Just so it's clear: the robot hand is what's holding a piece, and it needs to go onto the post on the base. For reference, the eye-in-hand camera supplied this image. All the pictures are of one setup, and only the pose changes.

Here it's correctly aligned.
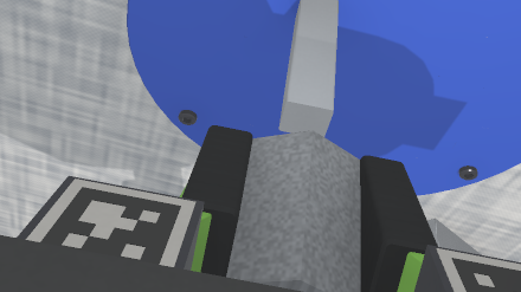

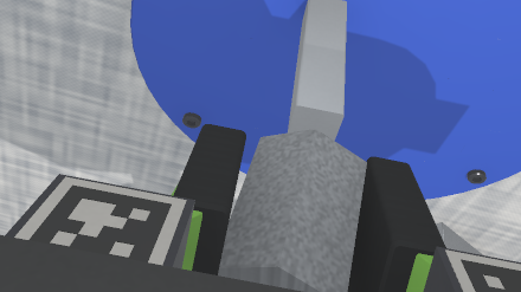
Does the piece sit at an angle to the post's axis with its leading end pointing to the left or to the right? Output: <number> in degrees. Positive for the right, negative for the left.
+8

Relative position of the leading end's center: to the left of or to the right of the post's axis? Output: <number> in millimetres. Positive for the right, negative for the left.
-0.1

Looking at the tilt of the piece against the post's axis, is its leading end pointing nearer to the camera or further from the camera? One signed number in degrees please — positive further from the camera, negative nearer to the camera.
+3
